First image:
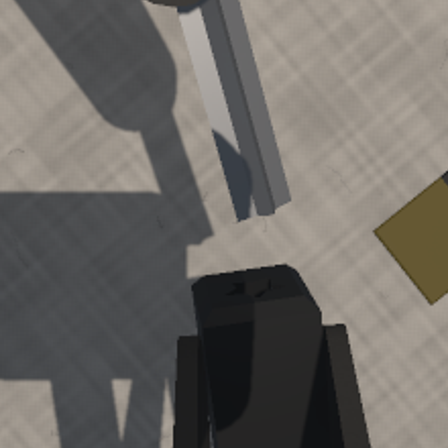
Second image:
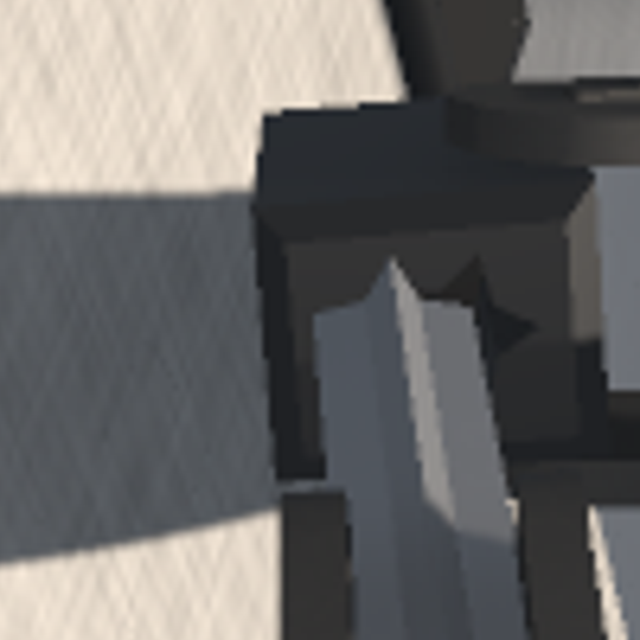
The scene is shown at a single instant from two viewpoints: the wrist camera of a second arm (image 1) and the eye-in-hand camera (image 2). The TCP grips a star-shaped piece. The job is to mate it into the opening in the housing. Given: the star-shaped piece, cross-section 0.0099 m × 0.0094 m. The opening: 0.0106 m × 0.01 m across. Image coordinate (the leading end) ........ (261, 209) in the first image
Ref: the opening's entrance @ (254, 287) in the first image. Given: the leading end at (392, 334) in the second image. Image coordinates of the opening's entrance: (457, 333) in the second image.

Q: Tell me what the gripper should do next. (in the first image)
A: Swing the star-shaped piece's back end 9° right and 2° farther from the camera, pivoting on its leading end. Roll it 15° clockwise, as seen from its back end. Shift the star-shaped piece 2.5 mm left and 4.6 mm closer to the camera. Then slide it straight in.
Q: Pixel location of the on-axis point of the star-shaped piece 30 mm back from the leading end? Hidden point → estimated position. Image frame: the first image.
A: (210, 25)
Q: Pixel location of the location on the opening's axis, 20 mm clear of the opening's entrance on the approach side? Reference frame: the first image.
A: (240, 166)
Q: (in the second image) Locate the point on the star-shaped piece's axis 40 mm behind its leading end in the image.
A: (432, 621)
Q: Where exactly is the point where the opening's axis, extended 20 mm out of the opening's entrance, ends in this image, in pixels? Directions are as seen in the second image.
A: (469, 407)
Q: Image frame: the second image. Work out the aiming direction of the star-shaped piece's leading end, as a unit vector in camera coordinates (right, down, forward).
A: [-0.02, -0.47, 0.88]
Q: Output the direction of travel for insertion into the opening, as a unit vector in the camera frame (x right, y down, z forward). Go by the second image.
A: [0.02, -0.33, 0.94]
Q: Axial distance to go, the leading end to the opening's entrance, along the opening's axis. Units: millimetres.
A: 11.7 mm
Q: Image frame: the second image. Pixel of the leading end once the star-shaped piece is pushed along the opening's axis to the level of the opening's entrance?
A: (389, 295)
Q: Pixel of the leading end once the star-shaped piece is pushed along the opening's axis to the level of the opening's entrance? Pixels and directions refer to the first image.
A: (268, 277)
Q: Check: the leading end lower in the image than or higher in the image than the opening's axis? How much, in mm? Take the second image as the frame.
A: higher, 2.6 mm
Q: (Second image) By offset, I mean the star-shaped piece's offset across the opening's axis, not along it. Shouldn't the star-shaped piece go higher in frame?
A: No
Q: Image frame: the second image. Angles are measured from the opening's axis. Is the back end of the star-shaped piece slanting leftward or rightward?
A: It slants rightward.
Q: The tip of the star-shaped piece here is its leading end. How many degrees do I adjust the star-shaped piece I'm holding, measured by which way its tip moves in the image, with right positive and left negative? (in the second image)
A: 2°
